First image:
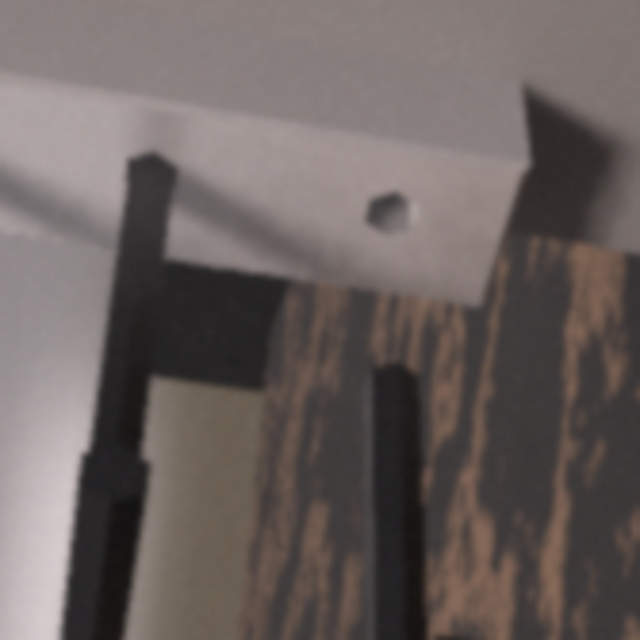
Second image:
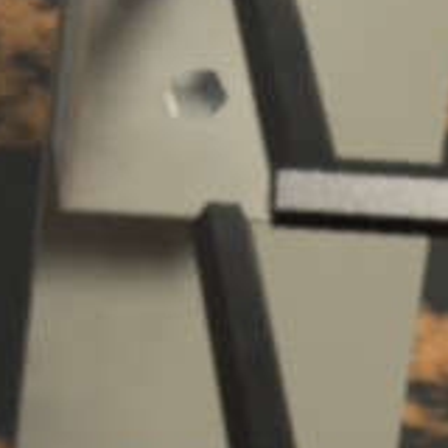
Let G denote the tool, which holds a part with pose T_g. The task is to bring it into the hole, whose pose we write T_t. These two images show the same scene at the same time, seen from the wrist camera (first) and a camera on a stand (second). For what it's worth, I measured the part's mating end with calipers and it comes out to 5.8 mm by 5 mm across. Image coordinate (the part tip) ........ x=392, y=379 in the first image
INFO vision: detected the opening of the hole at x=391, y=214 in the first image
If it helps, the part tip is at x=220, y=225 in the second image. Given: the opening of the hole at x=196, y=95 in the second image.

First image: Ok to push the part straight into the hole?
Yes. It's lined up and straight, so guide it straight in.
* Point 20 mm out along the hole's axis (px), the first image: x=393, y=330
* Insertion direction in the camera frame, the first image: [-0.03, -0.73, 0.68]
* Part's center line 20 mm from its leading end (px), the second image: x=240, y=332
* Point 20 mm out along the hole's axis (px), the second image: x=213, y=188
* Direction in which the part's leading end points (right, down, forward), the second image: [-0.04, -0.42, 0.91]
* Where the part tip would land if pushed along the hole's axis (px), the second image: x=196, y=93
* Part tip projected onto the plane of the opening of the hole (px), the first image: x=388, y=214
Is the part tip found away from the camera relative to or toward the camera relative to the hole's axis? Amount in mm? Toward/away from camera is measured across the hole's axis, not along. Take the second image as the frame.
Toward, 0.2 mm
